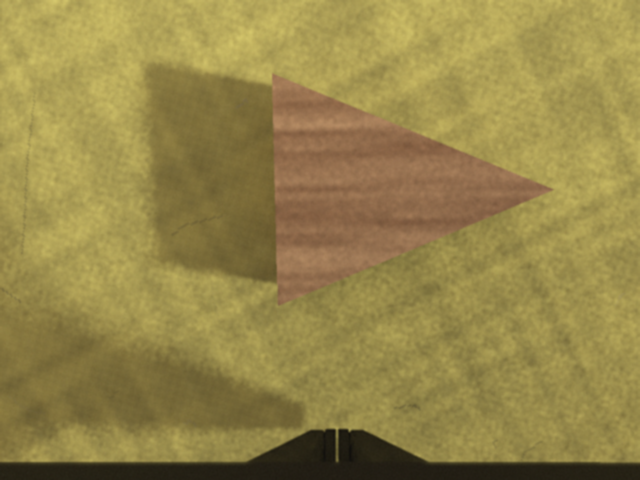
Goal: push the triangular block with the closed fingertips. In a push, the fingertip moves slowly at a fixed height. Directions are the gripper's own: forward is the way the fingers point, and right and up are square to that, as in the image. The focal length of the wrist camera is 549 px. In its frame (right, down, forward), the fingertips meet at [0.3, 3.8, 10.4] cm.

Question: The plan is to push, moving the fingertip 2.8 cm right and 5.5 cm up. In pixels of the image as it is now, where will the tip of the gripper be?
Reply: [494, 146]

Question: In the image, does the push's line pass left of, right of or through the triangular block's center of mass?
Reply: Right of it

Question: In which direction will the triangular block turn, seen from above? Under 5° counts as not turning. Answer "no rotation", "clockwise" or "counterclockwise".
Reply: counterclockwise

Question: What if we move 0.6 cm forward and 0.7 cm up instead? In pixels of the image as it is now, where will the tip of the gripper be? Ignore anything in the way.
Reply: [336, 391]

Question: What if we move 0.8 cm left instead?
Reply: [294, 441]

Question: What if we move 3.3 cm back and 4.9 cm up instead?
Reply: [334, 194]
